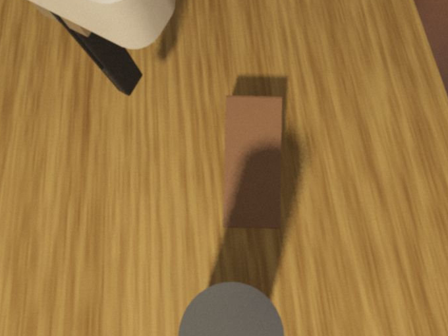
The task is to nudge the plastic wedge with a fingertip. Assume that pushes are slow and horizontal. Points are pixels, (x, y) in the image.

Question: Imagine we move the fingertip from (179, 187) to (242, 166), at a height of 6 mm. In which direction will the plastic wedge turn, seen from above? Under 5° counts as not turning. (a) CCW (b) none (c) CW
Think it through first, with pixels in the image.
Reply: In the image, it goes mostly right.
The center of mass is at (251, 148).
The push's line passes below the center of mass.
Pushing right, below the center of mass, turns it counterclockwise.
Answer: a
